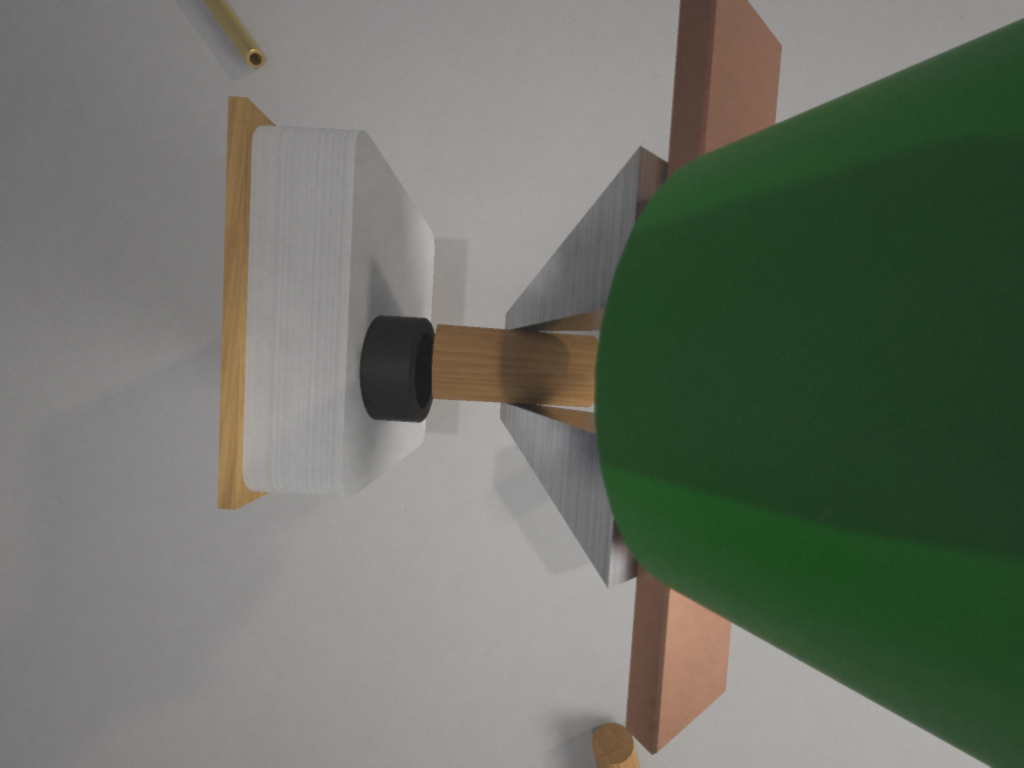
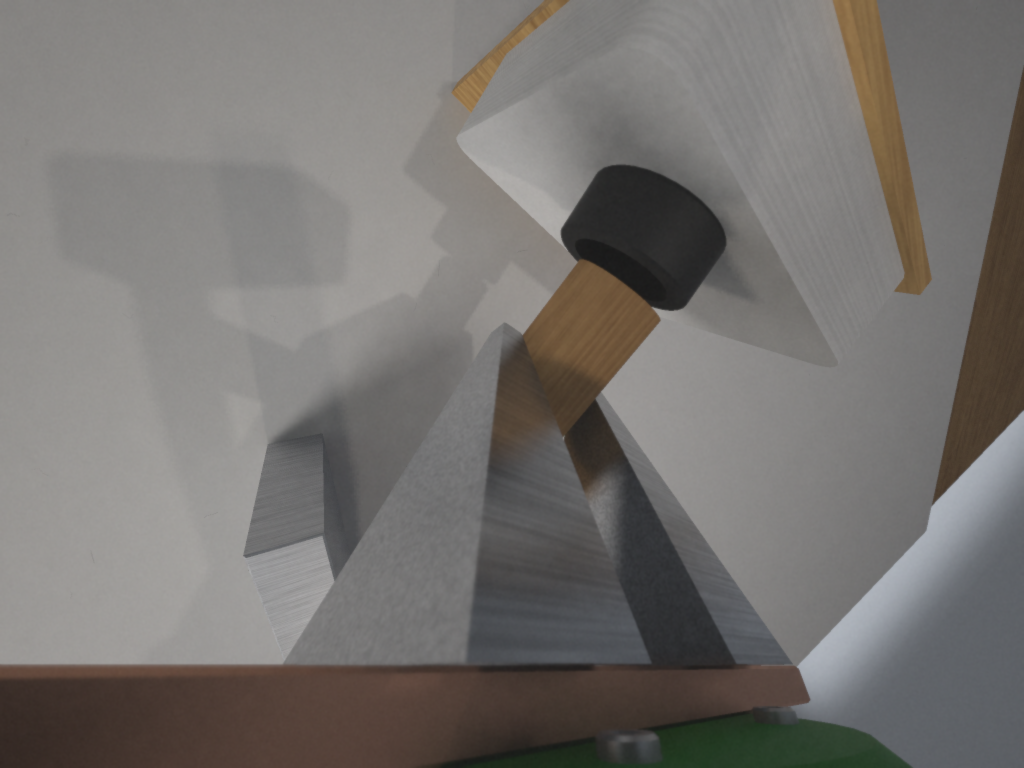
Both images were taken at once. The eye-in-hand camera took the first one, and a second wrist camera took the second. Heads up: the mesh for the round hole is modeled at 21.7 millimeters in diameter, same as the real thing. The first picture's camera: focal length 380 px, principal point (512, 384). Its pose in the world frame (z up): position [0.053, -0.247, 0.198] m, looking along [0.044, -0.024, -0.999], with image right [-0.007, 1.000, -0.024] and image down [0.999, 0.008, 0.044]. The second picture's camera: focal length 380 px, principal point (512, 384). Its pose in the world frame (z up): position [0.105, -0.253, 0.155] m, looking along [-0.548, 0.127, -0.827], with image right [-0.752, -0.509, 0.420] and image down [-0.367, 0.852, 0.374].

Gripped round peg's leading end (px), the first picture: (436, 361)
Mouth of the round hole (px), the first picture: (425, 370)
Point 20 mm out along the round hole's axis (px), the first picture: (496, 374)
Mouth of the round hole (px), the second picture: (619, 271)
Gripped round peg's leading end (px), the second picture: (618, 291)
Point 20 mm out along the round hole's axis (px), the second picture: (564, 353)
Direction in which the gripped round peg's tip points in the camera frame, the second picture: [0.60, -0.77, -0.20]
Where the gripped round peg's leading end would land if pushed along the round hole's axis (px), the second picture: (627, 279)
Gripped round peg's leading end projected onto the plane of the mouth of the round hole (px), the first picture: (425, 361)
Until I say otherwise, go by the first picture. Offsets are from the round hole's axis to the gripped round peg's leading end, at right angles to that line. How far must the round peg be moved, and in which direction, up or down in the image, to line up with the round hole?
2.7 mm down
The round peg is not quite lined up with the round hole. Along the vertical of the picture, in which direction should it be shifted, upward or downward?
Downward
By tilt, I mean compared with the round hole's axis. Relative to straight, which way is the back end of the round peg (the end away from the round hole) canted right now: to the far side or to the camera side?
Far side
